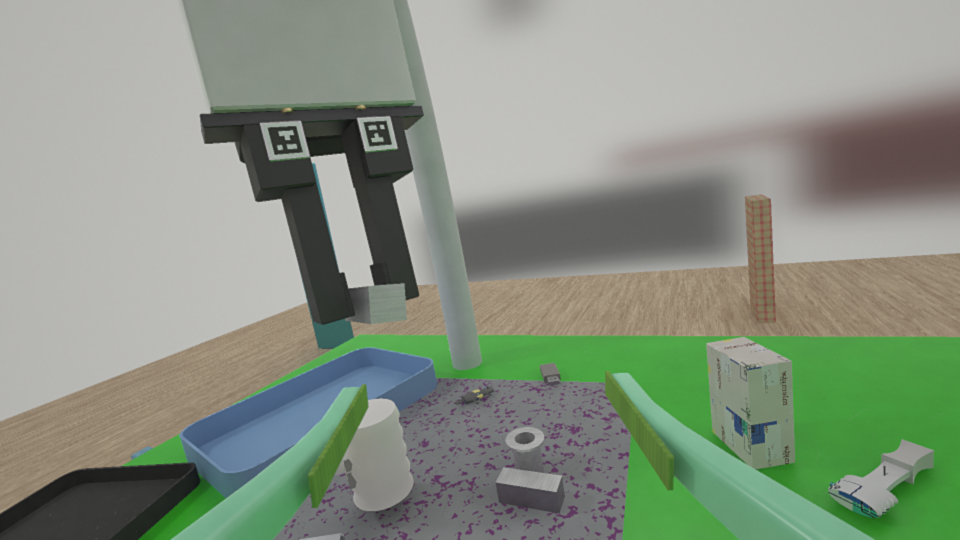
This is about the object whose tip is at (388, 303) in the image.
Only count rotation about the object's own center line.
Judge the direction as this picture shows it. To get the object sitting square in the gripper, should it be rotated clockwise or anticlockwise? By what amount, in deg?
11° anticlockwise
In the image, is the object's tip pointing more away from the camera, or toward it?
toward
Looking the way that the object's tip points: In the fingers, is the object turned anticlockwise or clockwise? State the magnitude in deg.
11° anticlockwise
